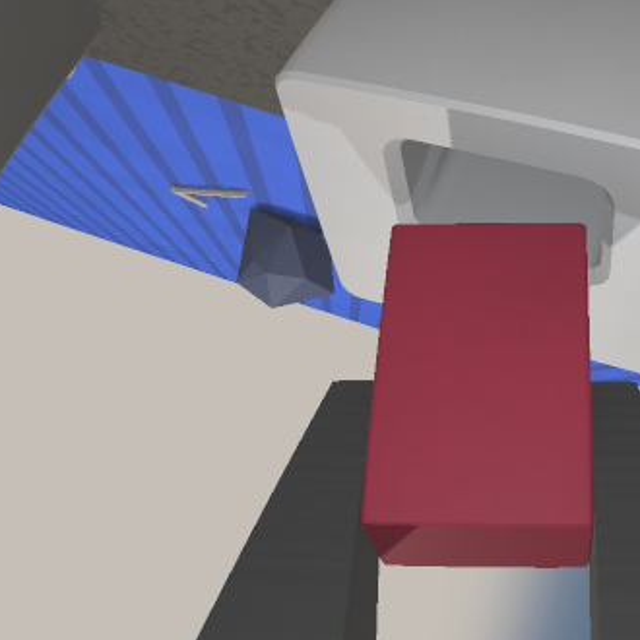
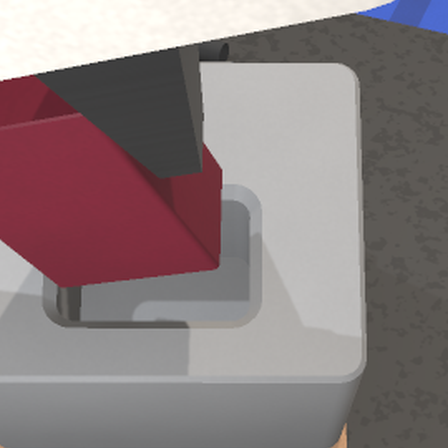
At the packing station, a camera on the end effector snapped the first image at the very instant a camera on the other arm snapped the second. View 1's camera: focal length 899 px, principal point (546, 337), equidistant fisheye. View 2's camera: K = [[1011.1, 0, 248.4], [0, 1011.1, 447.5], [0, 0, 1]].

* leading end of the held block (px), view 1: (491, 258)
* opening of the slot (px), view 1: (498, 215)
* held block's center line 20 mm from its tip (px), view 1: (486, 376)
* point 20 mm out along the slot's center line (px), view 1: (450, 319)
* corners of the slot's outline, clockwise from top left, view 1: (392, 144), (602, 191), (597, 281), (411, 235)
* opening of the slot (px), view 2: (153, 254)
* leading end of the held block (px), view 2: (139, 228)
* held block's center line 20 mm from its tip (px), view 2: (82, 167)
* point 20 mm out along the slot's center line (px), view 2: (140, 197)
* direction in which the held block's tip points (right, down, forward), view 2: [0.31, 0.23, 0.92]
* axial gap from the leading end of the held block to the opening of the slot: 7 mm
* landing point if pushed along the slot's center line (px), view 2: (144, 248)
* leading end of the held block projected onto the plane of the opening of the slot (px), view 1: (507, 221)
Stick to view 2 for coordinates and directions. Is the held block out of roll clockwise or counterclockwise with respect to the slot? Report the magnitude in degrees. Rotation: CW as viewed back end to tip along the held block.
1 deg clockwise
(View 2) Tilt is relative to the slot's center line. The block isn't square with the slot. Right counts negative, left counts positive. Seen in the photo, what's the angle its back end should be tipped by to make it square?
-17°
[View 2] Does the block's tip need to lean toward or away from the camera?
It needs to lean away from the camera.
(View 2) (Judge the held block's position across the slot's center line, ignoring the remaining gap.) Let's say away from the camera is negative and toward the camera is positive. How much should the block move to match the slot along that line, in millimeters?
+1 mm
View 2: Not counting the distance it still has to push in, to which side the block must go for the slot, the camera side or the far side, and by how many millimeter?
To the camera side, 1 mm.
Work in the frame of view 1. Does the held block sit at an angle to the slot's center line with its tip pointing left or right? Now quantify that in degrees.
17 deg left
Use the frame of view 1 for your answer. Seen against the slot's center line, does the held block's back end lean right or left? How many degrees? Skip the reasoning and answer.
17 deg right
